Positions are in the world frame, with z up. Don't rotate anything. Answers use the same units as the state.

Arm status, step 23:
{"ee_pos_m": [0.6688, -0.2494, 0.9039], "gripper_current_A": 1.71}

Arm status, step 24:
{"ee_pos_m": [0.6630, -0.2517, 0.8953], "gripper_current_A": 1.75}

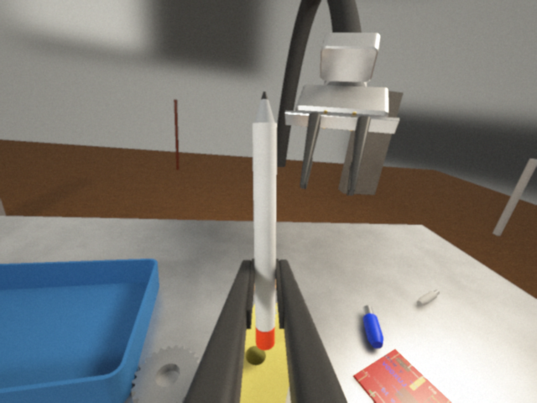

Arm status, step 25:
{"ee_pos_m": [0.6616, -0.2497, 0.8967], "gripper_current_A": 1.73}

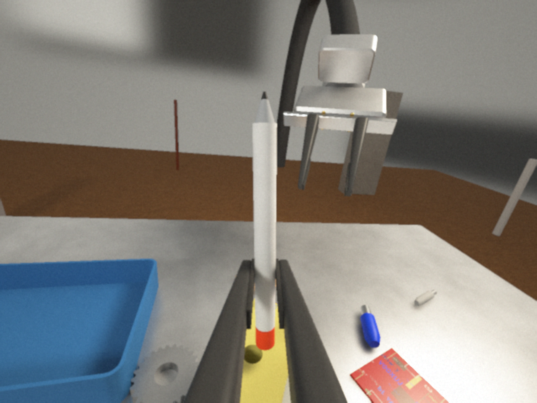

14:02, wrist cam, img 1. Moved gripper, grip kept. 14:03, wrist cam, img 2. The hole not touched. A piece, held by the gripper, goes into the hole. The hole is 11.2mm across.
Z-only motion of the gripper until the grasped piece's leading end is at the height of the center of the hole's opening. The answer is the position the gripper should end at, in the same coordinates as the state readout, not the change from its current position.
[0.6616, -0.2497, 0.8884]
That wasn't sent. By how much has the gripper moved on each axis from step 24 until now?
[-0.0014, 0.0020, 0.0014]
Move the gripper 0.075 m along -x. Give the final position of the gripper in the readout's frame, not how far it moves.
[0.5866, -0.2497, 0.8967]
